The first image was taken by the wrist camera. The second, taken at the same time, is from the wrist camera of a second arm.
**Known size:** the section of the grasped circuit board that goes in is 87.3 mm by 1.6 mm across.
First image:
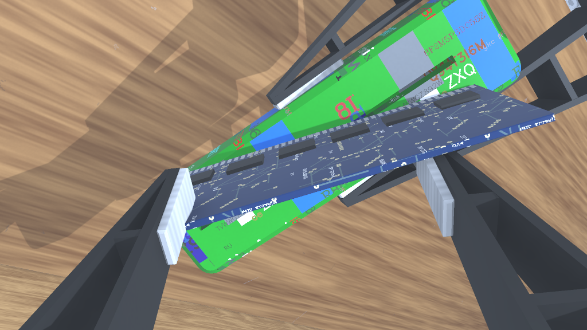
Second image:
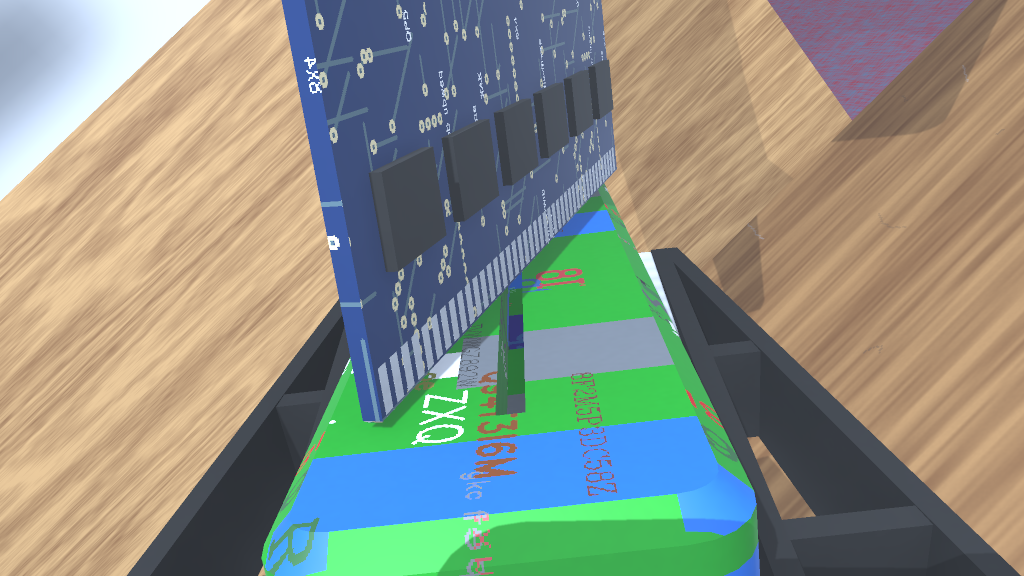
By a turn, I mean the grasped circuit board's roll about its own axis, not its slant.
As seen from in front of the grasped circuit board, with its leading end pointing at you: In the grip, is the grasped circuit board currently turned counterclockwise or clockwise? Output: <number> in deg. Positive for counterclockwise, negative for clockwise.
-10

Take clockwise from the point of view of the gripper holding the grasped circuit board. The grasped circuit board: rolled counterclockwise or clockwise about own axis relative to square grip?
counterclockwise

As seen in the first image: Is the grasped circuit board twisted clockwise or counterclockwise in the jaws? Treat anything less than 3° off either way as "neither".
counterclockwise

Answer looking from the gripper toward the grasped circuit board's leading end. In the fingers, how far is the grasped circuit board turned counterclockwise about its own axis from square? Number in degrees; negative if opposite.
+10
